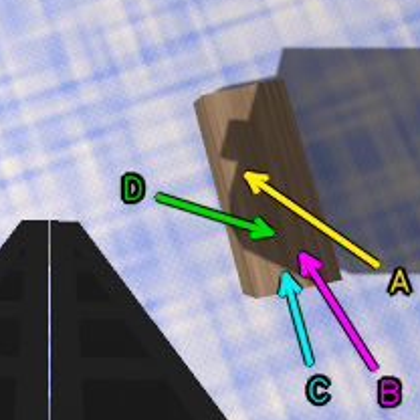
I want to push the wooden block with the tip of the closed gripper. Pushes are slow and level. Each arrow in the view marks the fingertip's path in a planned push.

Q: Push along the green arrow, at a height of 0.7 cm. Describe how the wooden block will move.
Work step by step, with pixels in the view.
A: The push goes from (158, 197) to (270, 232).
In the view, it goes mostly right.
The center of mass is at (263, 186).
The push's line passes below the center of mass.
Pushing right, below the center of mass, turns it counterclockwise.
Answer: It slides, and turns counterclockwise by about 30° (seen from above).
